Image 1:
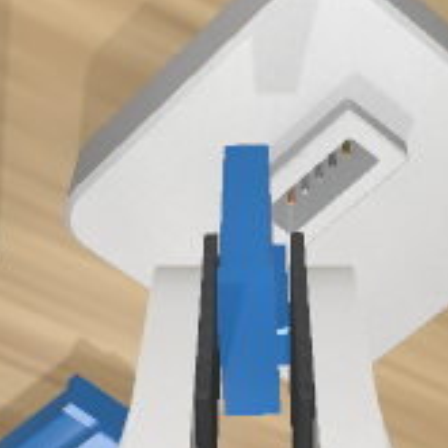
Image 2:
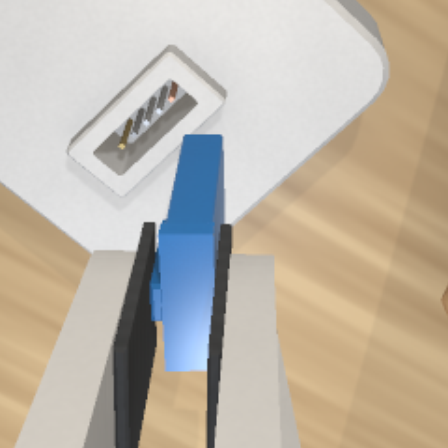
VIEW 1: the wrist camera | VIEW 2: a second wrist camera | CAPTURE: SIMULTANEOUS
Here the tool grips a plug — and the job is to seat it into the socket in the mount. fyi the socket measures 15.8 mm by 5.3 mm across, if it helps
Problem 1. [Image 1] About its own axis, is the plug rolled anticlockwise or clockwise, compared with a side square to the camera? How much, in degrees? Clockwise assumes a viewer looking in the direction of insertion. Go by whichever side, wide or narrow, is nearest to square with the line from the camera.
Anticlockwise, 3°
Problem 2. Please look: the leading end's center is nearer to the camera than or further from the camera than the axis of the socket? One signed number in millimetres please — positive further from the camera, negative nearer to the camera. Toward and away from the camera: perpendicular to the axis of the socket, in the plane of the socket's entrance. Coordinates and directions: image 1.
-4.6
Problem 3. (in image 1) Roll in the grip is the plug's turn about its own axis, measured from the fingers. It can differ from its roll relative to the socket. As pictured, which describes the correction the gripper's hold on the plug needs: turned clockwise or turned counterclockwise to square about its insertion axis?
It needs to be turned clockwise.
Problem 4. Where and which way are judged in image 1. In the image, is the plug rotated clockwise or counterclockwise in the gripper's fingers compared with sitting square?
counterclockwise
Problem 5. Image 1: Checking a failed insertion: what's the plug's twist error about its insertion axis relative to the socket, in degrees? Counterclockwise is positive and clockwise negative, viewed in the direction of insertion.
45°
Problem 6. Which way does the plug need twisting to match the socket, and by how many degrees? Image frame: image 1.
Clockwise, 45°
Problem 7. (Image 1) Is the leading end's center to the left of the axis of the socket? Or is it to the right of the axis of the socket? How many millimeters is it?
Left, 8.4 mm
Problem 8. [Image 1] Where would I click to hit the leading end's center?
(249, 198)
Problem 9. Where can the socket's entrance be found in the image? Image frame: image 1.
(319, 187)
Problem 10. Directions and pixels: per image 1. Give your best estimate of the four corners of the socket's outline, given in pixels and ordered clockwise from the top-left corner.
(260, 213), (349, 136), (380, 160), (291, 236)
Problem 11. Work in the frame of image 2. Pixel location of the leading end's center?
(204, 187)
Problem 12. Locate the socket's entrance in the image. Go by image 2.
(144, 128)
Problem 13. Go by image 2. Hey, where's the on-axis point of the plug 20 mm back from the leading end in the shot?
(190, 291)
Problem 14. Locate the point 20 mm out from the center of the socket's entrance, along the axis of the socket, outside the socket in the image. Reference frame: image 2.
(118, 215)
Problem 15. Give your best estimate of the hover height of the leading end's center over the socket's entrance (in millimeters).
7.2 mm
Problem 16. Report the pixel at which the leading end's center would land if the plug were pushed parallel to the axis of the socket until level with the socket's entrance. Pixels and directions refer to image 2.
(209, 158)
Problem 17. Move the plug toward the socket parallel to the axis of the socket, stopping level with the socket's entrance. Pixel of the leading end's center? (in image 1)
(249, 159)
